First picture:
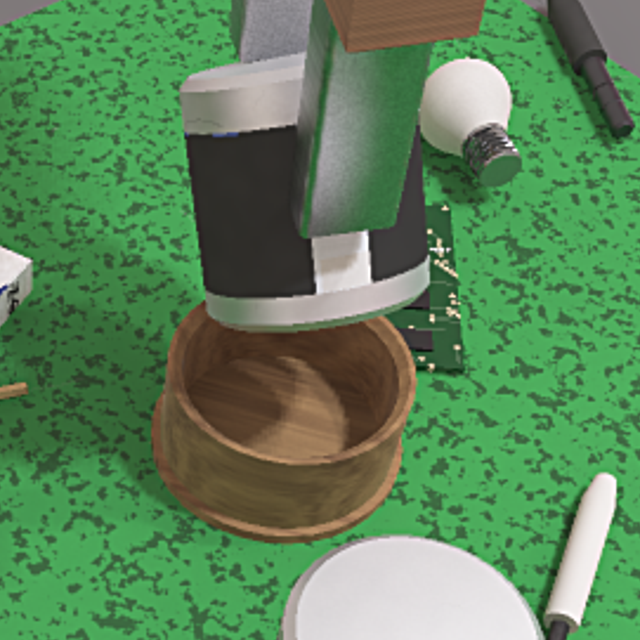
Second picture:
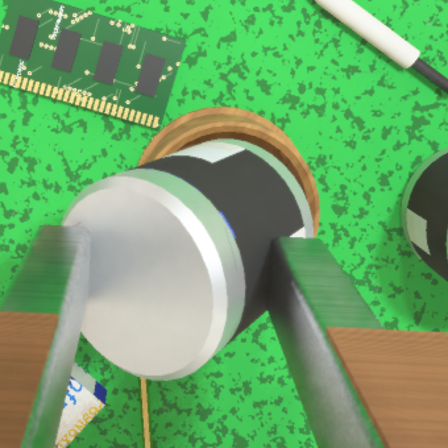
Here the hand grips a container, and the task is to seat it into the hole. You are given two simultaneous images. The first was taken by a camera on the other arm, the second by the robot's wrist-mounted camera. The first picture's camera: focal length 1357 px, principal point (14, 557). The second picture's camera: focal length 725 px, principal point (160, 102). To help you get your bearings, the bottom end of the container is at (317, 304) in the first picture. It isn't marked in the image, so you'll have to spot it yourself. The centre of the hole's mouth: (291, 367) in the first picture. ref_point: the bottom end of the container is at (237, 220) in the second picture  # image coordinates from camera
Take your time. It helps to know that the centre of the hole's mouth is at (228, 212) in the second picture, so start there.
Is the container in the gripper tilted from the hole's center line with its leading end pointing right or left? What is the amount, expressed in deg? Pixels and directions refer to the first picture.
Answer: right, 18°
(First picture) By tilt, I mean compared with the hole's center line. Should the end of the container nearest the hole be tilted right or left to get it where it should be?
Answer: left
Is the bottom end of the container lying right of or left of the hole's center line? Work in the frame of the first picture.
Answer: right
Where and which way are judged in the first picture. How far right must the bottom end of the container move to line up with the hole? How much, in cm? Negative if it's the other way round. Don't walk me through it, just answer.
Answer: -0.23
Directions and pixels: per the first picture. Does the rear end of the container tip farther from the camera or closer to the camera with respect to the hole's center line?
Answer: farther
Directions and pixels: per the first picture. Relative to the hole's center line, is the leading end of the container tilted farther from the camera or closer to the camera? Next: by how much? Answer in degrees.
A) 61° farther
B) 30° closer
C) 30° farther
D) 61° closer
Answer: B
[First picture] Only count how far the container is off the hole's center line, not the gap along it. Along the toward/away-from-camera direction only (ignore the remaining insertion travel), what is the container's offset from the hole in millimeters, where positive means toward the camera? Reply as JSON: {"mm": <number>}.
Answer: {"mm": -0.9}
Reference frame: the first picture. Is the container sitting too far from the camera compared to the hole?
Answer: Yes
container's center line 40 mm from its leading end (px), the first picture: (297, 104)
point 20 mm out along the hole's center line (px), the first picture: (306, 301)
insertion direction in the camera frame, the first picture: [0.02, 0.56, 0.83]
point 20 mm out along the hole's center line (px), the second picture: (236, 230)
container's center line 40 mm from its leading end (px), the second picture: (152, 269)
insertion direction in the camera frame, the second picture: [-0.01, -0.08, 1.00]
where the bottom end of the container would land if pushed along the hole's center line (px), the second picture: (229, 204)
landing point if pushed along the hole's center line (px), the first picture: (302, 366)
